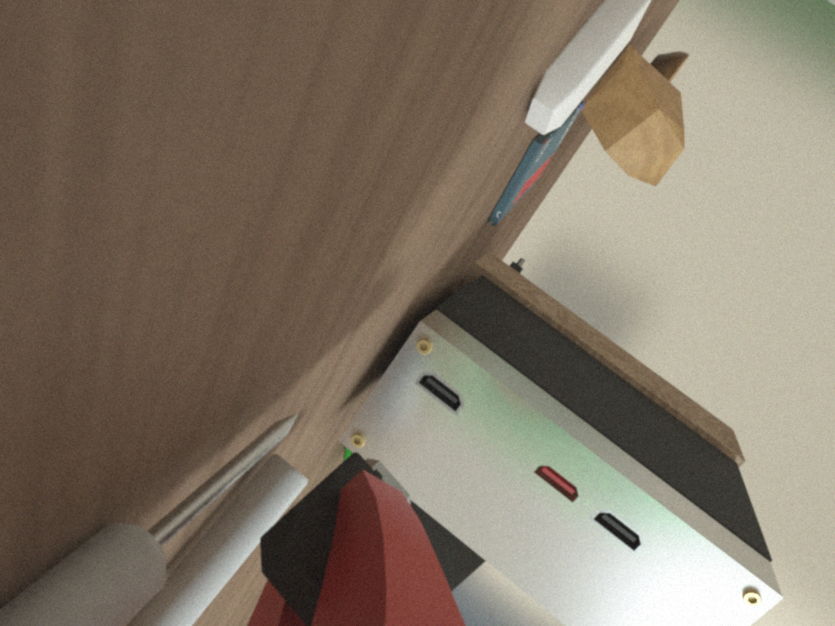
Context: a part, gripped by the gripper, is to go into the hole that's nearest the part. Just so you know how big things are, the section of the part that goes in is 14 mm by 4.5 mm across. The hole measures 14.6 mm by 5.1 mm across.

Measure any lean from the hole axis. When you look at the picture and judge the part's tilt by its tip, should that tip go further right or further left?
The tip should go further right.
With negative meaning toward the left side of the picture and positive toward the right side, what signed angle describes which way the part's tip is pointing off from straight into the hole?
-2°
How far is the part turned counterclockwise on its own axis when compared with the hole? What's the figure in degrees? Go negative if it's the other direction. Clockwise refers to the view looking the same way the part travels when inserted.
-10
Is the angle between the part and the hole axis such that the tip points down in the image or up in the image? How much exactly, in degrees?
5° down
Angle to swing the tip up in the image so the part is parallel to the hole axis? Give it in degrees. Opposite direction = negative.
+5
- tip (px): (388, 483)
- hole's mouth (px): (441, 391)
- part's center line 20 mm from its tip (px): (352, 525)
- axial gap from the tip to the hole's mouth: 58.3 mm
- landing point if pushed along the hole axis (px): (457, 393)
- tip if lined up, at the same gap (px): (365, 479)
